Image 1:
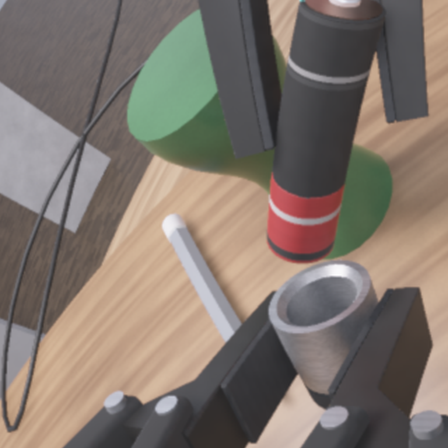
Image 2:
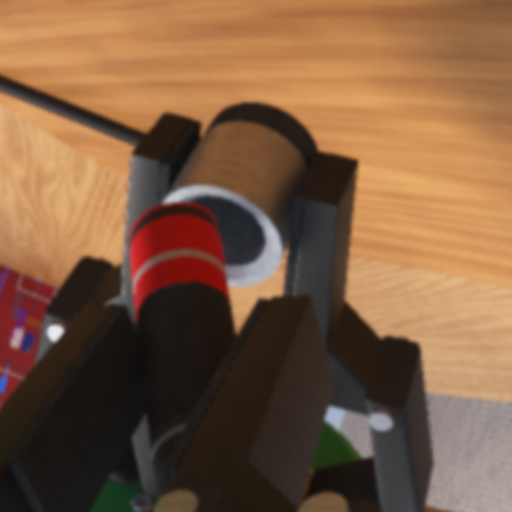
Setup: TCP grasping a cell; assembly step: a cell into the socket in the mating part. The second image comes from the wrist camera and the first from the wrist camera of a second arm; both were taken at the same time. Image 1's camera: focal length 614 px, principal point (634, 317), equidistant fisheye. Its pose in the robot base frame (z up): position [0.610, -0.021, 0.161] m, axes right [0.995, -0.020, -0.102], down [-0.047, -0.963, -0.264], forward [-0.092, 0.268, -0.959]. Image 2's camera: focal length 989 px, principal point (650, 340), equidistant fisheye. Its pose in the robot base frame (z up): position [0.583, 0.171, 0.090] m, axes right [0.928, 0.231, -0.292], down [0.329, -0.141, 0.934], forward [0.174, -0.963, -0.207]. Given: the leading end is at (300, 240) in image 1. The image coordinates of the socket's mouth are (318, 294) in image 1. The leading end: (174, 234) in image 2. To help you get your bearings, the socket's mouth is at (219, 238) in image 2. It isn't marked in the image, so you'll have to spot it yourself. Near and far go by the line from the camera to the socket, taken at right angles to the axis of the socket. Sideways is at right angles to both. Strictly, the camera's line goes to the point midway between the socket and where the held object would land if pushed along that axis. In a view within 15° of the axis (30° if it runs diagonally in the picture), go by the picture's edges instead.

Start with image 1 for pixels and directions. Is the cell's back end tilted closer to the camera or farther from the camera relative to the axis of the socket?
Closer
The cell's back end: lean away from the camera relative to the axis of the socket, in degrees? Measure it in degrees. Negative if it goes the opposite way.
-16.5
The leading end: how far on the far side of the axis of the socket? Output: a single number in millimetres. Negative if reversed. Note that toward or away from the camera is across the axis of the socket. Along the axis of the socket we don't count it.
8
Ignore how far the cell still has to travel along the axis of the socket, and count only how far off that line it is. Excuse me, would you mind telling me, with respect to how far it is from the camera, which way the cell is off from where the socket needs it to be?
Too far from the camera
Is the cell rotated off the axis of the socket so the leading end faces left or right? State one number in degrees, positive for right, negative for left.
-20.7
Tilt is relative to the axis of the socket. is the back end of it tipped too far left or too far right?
right
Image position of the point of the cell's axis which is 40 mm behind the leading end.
(330, 58)
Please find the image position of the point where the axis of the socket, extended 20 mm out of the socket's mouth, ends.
(285, 208)
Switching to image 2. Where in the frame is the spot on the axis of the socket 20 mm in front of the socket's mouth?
(176, 328)
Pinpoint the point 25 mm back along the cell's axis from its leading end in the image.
(190, 363)
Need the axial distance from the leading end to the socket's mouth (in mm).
8 mm
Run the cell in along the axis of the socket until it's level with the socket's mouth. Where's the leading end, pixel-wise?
(193, 199)
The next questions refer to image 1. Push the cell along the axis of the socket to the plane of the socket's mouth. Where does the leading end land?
(312, 272)
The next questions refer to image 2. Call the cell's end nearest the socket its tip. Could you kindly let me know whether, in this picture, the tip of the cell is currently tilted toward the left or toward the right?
The tip is tilted toward the left.
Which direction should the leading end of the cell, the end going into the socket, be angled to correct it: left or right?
right
